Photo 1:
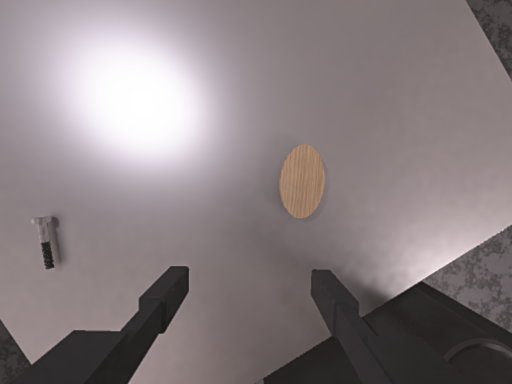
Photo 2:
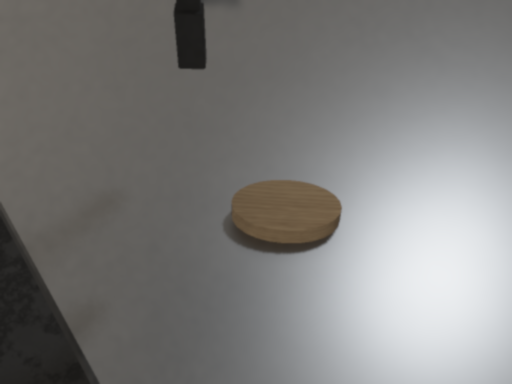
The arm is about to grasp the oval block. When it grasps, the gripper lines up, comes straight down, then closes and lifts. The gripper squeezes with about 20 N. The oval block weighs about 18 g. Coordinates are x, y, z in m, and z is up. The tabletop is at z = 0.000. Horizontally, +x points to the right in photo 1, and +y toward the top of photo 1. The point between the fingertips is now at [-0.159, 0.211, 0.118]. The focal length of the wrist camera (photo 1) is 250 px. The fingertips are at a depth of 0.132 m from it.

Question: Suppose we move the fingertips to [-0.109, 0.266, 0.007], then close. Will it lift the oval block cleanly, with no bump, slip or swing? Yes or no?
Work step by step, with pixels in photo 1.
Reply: Open fingertips: [270, 178] and [336, 180]
Their height above the table: 0.007 m
Way in: clear.
The fingers overlap it by 0.006 m from their tips.
Width at the pads: 0.040 m
Once gripped, the pads press on it head-on.
Weight: about 18 g
Center of mass: [301, 181], 0.002 m horizontally from the middle of where it's gripped
The pads can hold that.
Answer: Yes

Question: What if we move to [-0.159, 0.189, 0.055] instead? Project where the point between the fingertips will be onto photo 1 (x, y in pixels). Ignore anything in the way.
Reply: [251, 277]

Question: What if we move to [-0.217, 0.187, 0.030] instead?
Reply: [184, 268]

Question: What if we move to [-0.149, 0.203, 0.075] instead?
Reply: [265, 268]
